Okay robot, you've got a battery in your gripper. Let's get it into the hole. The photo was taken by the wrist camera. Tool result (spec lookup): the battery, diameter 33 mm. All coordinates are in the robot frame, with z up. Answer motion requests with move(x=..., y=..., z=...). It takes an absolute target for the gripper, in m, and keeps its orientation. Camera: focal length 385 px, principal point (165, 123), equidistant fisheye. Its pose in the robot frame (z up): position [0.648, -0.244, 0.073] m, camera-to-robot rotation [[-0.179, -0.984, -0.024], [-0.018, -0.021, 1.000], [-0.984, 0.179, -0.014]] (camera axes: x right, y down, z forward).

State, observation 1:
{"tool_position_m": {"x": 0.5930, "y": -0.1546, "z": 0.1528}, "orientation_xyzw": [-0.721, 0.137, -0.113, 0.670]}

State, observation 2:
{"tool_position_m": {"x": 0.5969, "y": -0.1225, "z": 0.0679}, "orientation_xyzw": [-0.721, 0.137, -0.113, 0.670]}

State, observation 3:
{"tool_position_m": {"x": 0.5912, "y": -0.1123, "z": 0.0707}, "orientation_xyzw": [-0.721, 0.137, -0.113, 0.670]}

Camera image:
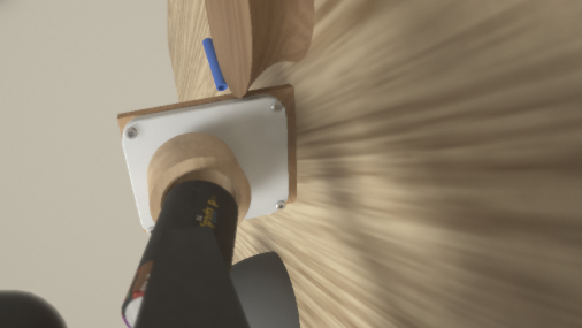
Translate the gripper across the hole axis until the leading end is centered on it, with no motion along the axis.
move(x=0.5887, y=-0.1114, z=0.0693)

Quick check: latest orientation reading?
[-0.721, 0.137, -0.113, 0.670]
